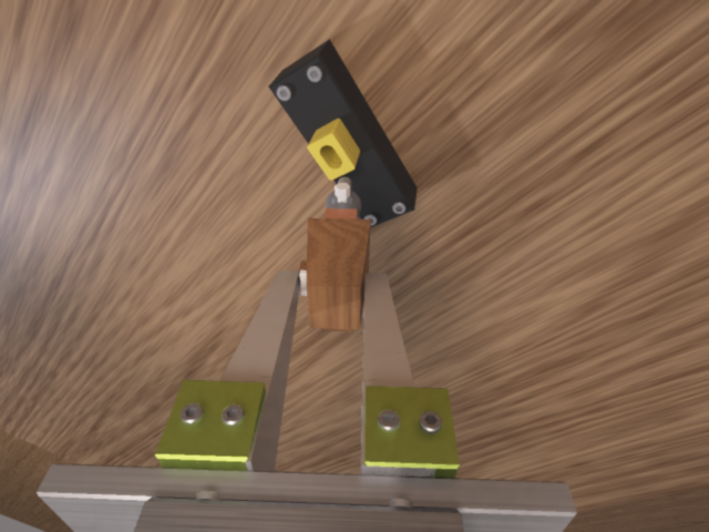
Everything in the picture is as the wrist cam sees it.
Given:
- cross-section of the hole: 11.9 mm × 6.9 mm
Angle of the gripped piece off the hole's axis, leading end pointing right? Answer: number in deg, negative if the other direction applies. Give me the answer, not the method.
-7

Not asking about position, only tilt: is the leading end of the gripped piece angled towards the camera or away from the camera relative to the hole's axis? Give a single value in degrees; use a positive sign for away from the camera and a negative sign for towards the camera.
+4

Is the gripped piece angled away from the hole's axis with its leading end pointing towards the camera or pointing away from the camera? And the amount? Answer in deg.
Away, 4°

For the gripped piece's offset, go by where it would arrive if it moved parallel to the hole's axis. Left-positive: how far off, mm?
-9.9 mm

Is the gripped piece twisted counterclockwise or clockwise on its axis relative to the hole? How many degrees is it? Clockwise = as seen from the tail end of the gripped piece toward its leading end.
Clockwise, 33°

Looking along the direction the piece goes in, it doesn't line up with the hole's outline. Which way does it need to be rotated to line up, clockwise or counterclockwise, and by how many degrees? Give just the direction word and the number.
counterclockwise 33

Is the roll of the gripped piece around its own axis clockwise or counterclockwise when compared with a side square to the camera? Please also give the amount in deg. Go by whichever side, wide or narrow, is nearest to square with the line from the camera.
Counterclockwise, 5°

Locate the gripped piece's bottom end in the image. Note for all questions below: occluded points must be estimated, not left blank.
[344, 187]

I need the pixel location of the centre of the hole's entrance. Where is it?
[331, 157]

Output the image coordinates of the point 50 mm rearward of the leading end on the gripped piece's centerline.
[337, 269]

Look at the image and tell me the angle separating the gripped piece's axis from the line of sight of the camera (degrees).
31°

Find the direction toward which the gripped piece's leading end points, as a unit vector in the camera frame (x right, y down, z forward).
[0.03, -0.64, 0.76]

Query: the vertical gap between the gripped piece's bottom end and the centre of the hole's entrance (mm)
19.1 mm

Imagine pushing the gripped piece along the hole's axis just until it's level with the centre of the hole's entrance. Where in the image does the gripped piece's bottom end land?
[353, 164]

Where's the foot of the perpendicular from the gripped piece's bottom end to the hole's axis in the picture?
[321, 180]
